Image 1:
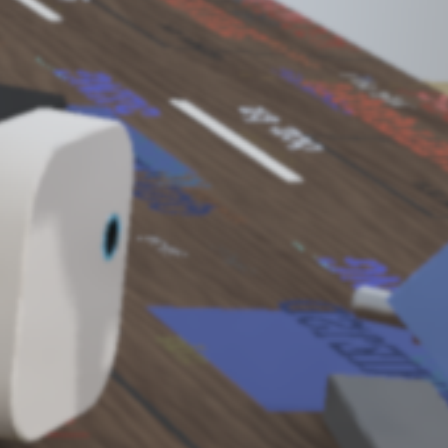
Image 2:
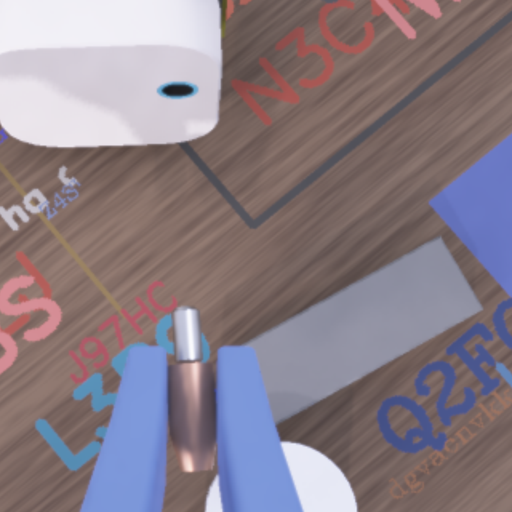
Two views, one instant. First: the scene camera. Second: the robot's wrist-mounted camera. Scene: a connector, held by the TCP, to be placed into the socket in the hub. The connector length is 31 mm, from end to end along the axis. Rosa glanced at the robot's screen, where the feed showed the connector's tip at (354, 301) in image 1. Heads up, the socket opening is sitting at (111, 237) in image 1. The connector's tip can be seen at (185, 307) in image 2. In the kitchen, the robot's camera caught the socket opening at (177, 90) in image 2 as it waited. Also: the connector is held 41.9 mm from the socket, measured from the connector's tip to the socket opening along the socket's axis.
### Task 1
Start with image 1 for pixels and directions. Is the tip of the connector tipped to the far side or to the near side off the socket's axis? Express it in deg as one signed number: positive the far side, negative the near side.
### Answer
-3

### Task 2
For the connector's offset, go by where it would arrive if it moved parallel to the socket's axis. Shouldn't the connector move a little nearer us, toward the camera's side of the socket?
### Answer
Yes
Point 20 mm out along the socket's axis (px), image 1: (228, 258)
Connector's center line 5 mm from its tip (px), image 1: (384, 307)
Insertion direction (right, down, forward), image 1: [-0.98, -0.19, 0.12]
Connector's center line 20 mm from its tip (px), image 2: (192, 411)
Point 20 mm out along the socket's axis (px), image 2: (181, 191)
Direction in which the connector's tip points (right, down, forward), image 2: [-0.07, -1.00, 0.05]
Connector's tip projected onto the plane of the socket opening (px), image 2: (178, 96)
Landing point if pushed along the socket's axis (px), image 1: (109, 255)

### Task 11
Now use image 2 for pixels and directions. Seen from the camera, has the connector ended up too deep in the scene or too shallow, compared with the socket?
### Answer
Too deep
